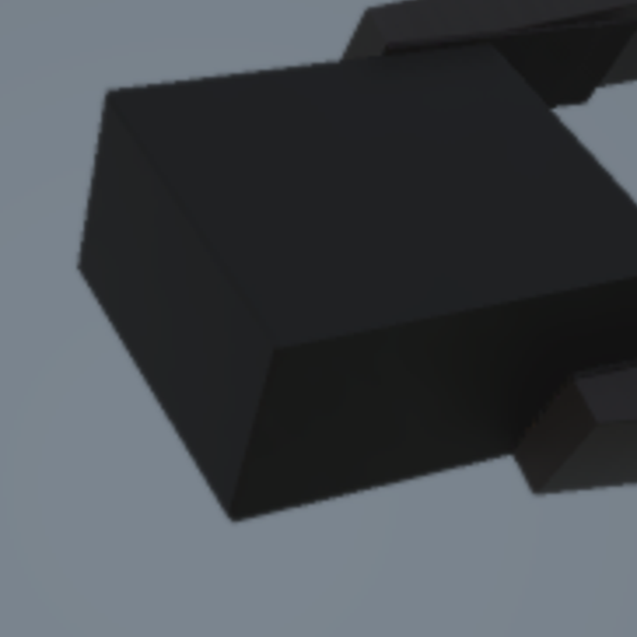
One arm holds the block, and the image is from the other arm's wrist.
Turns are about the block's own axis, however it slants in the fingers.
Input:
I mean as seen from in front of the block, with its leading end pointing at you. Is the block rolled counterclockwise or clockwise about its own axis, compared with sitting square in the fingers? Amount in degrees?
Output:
13° counterclockwise
